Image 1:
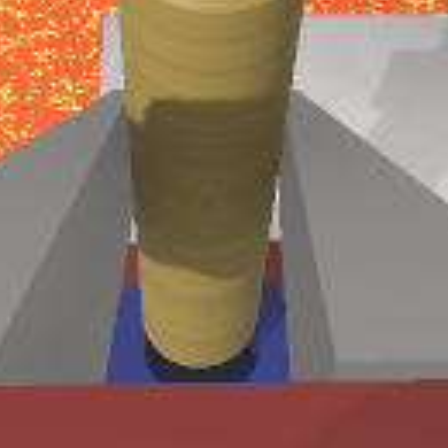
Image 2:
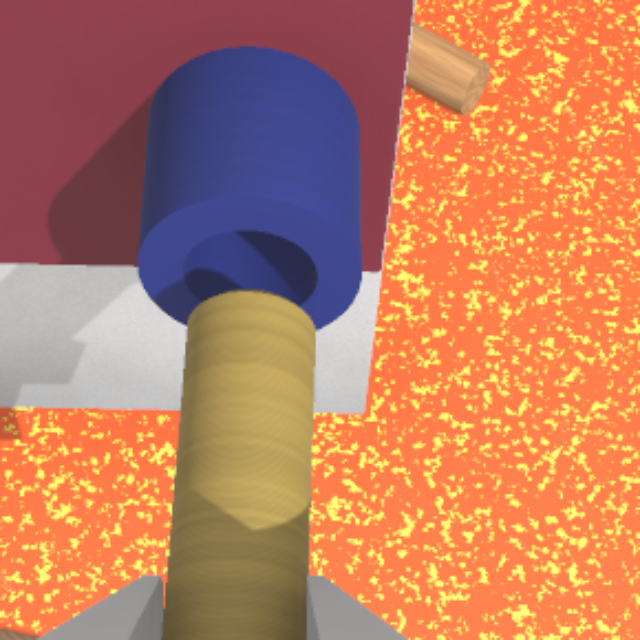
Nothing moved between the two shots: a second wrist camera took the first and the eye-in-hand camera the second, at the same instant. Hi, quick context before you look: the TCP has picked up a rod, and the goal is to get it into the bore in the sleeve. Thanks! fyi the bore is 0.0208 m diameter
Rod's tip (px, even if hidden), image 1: [200, 316]
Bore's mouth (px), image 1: [202, 342]
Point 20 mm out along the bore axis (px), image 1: [202, 297]
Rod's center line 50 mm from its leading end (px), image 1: [205, 172]
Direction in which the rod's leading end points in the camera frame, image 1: [-0.10, 0.54, 0.84]
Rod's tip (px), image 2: [252, 321]
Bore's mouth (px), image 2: [250, 276]
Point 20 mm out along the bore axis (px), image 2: [246, 388]
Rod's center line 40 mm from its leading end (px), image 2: [238, 559]
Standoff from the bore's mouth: 6.5 mm
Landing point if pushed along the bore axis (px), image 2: [253, 286]
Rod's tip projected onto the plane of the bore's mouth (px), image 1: [200, 330]
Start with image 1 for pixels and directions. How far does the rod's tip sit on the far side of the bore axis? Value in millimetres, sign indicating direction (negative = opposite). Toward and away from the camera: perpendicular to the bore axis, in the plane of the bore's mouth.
2.3
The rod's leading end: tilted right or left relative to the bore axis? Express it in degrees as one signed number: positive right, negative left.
-1
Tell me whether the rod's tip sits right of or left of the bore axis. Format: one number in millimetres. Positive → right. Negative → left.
-0.4
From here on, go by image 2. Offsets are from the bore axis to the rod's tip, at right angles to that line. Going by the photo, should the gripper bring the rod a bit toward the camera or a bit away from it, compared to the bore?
A bit toward the camera, 2.3 mm.
